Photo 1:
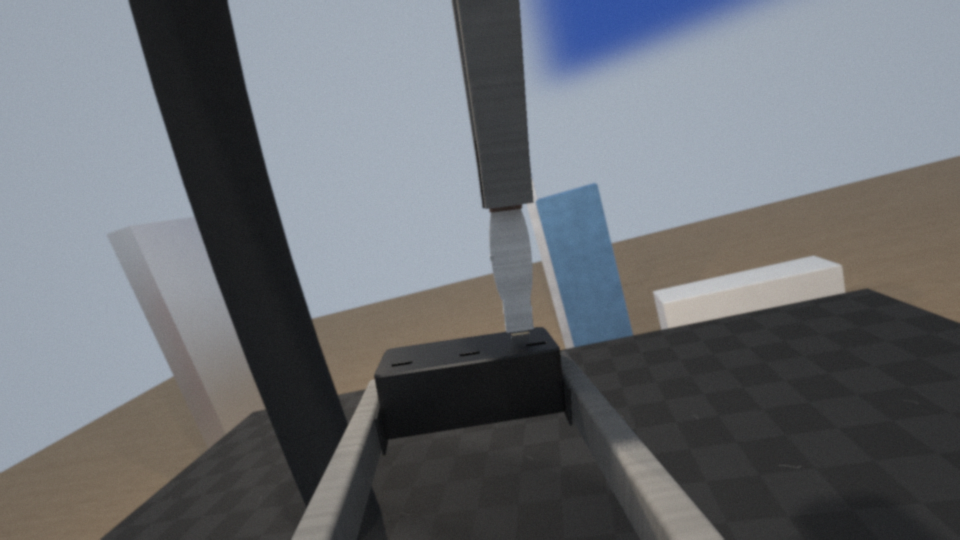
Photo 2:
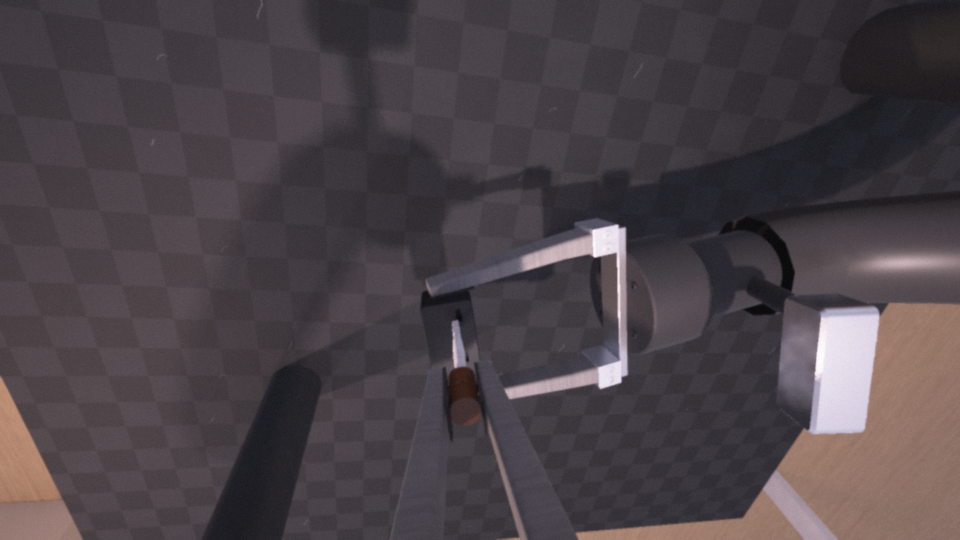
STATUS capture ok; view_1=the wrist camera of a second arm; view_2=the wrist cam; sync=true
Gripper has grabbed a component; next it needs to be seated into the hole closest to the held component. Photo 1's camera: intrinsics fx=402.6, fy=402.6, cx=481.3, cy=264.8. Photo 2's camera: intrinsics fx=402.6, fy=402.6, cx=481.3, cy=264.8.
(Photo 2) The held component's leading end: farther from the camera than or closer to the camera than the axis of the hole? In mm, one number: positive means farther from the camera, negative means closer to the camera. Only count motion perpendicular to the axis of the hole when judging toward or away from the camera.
5

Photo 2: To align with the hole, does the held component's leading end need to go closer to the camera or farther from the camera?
closer
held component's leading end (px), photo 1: x=521, y=341
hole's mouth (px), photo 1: x=536, y=344
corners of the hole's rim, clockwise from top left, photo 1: x=525, y=344, x=545, y=341, x=547, y=343, x=526, y=346
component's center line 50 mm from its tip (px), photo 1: x=506, y=212
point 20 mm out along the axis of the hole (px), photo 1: x=530, y=293
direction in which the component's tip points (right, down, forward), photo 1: [0.13, 0.98, 0.15]
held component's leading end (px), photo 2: x=455, y=325
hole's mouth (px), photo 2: x=458, y=315
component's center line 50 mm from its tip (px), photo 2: x=461, y=378
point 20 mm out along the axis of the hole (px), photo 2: x=461, y=332
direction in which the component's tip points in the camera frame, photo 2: [-0.11, -0.31, 0.94]
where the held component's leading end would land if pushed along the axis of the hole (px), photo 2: x=455, y=324
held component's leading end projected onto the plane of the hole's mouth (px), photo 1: x=521, y=343
